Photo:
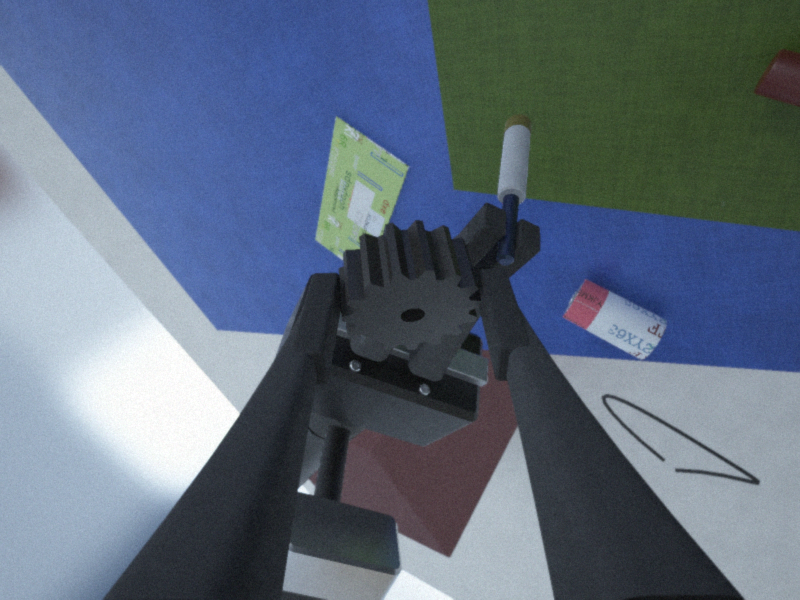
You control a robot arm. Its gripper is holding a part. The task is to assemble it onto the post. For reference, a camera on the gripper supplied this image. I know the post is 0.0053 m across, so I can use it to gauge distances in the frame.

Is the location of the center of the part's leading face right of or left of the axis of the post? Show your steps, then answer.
Leading end at (404, 267), post at (504, 262)
Gap along the axis ≈ 7.0 mm
Pushed straight on, it lands at (408, 248)
Its miss has a component of 97.1 px left
Scale that way ≈ 3.26 px/mm
Offset = 97.1 / 3.26 = 29.8 mm
=> Left
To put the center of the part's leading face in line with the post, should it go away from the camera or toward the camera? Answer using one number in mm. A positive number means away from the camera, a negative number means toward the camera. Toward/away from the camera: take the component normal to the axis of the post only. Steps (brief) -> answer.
Leading end at (404, 267), post at (504, 262)
Gap along the axis ≈ 7.0 mm
Pushed straight on, it lands at (408, 248)
Its miss has a component of 1.6 px away from the camera
Scale that way ≈ 1.9 px/mm
Offset = 1.6 / 1.9 = 0.8 mm
=> -0.8
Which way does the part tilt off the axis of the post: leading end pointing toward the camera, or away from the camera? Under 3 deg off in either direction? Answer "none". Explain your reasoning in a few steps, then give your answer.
If it were straight, the part would be seen about 57° from end-on
It's seen about 51° from end-on
Its tail end leans 57 - 51 = 6° toward the camera, so its leading end points away from the camera
=> Away
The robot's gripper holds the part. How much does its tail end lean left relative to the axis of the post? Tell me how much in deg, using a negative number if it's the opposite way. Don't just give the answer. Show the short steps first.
Leading end at (404, 267)
10 mm back along its center line: (408, 293)
If it were straight, that would be at (398, 295)
The difference has a component of 10.8 px right
At about 3.39 px/mm, that's 10.8 / 3.39 = 3.2 mm
Its tail end leans asin(3.2 / 10) = 19° that way, so its leading end points left
=> -19
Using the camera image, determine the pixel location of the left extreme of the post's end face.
(499, 261)
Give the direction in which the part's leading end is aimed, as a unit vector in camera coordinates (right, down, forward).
[-0.13, -0.80, 0.59]
